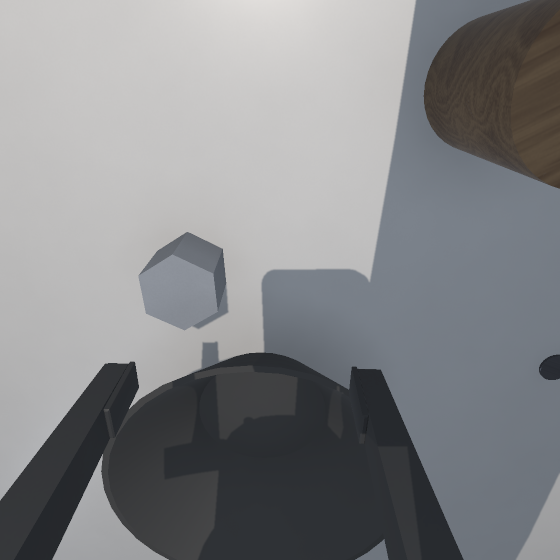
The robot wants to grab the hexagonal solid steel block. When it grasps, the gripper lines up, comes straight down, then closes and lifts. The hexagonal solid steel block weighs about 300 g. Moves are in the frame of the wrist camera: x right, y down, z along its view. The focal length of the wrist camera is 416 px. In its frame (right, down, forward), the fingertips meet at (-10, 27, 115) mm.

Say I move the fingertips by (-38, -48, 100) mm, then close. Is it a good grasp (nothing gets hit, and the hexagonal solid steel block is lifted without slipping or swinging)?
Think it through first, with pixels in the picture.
Open fingertips: (130, 238) and (243, 240)
Their height above the table: 13 mm
Way in: clear.
The fingers overlap it by 20 mm from their tips.
They only catch its edge, so the first finger pushes it aside.
Answer: No
